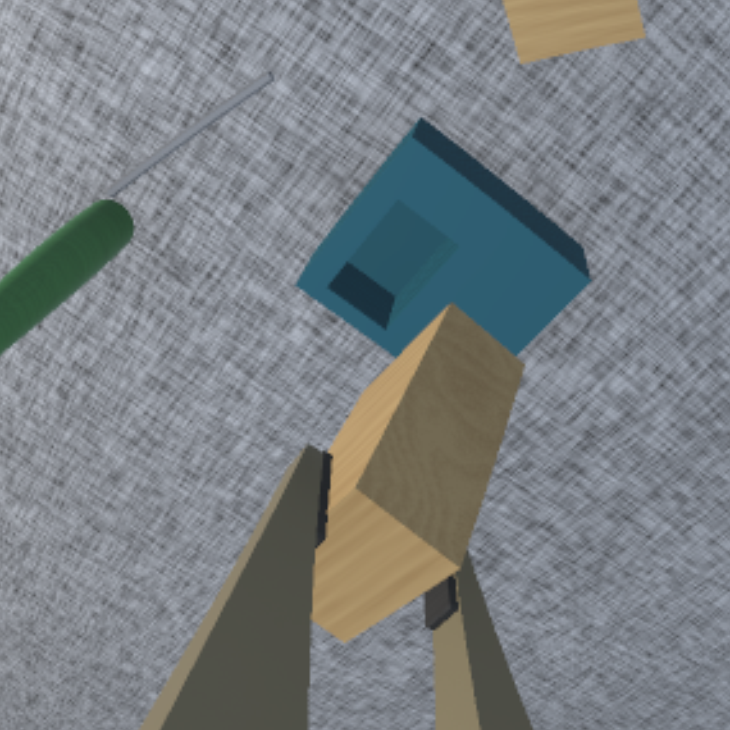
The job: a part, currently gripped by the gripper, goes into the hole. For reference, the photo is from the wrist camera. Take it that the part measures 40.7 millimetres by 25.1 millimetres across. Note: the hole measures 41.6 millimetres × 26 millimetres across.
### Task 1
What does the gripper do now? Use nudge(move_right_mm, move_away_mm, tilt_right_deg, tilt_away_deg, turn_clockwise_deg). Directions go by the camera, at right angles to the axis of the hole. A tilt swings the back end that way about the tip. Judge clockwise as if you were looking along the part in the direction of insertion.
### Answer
nudge(-21.7, 0.4, 9, -4, 0)
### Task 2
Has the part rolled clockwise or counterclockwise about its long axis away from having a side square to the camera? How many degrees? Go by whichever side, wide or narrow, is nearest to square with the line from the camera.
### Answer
18.0° clockwise
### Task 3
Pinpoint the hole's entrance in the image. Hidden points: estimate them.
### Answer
(391,267)
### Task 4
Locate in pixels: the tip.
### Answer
(440,379)
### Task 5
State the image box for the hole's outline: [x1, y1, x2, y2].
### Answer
[326, 199, 460, 330]
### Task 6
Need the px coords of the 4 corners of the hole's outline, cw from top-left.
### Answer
(398,199), (460,246), (386,330), (326,287)
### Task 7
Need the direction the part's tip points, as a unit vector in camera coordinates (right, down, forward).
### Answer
[0.31, -0.54, 0.78]
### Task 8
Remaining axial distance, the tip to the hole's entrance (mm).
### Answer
65 mm
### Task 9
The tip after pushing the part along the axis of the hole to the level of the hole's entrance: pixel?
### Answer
(454,280)
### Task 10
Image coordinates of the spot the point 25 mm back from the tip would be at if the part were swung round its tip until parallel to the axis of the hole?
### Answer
(432,433)
